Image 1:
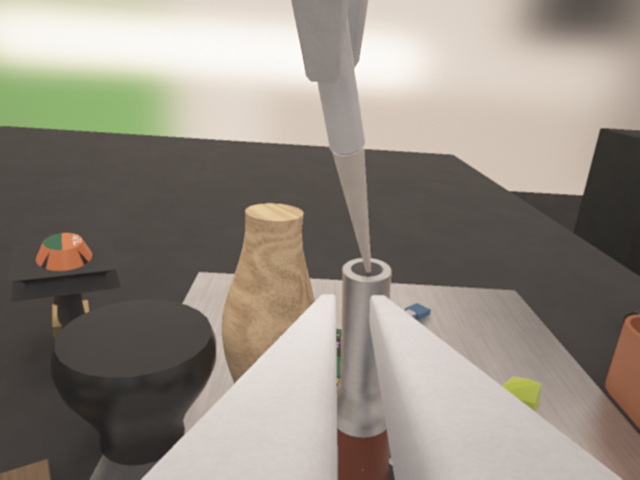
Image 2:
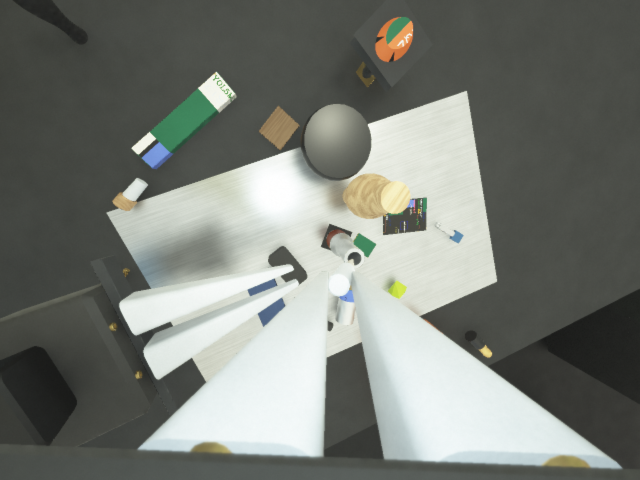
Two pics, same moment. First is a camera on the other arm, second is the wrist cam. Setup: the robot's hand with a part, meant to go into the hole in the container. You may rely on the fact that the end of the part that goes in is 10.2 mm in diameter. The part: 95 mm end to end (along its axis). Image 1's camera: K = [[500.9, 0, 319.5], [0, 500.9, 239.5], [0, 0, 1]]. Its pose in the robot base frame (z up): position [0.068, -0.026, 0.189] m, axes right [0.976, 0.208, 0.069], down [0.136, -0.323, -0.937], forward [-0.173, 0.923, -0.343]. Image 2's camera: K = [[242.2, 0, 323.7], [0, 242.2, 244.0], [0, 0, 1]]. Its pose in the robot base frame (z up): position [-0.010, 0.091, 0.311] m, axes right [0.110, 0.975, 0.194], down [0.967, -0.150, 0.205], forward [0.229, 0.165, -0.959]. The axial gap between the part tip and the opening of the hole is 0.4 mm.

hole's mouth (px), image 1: (366, 268)
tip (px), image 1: (368, 270)
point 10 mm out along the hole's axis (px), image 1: (368, 245)
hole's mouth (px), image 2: (354, 258)
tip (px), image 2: (352, 260)
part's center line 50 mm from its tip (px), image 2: (346, 270)
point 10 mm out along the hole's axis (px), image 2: (357, 261)
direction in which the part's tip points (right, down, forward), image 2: [0.19, -0.07, 0.98]
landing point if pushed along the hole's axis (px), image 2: (352, 259)
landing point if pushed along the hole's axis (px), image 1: (368, 271)
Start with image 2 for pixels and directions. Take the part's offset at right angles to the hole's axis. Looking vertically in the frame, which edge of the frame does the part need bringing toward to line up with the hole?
The top edge
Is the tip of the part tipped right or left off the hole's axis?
right
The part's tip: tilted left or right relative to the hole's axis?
right
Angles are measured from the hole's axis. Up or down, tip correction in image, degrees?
Up 5°
